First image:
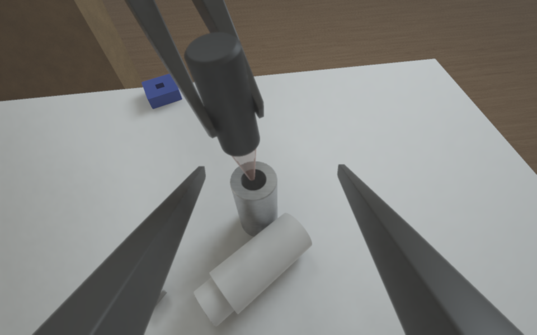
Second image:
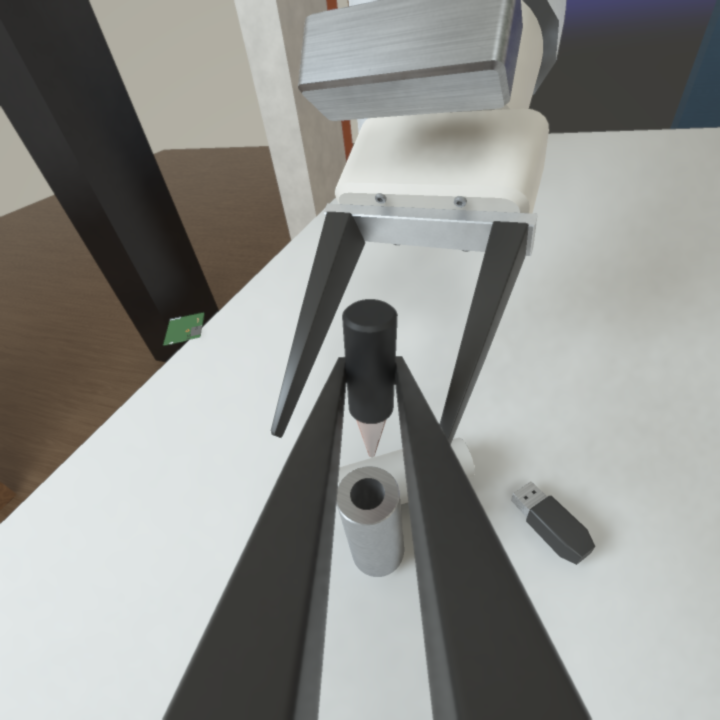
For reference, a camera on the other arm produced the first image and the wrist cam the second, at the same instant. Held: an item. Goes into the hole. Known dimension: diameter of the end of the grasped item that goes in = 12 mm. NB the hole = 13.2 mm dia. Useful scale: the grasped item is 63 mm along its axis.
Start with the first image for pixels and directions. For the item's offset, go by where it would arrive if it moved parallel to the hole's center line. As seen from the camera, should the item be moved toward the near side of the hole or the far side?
far
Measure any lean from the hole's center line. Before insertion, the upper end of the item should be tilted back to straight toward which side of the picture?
Right
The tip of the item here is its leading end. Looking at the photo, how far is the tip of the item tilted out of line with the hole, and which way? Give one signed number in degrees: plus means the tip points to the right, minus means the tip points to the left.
5°
